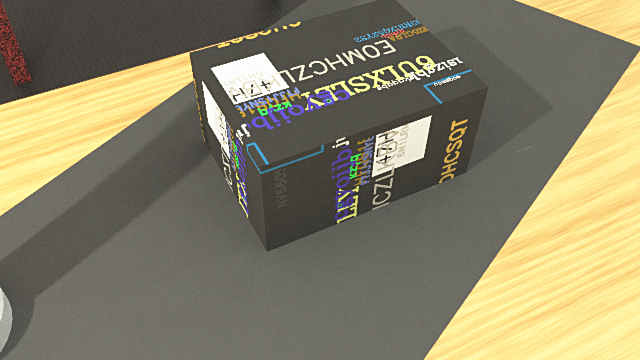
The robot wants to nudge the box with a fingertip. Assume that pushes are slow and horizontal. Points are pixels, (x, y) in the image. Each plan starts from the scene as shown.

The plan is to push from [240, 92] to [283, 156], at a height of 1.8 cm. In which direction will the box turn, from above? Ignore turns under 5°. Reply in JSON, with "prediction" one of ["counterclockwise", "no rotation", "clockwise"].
{"prediction": "counterclockwise"}

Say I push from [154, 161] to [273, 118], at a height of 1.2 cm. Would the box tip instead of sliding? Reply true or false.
false

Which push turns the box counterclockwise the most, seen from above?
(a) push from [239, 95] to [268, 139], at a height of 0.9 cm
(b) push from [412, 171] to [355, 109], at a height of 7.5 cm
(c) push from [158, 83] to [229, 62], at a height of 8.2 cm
(a)
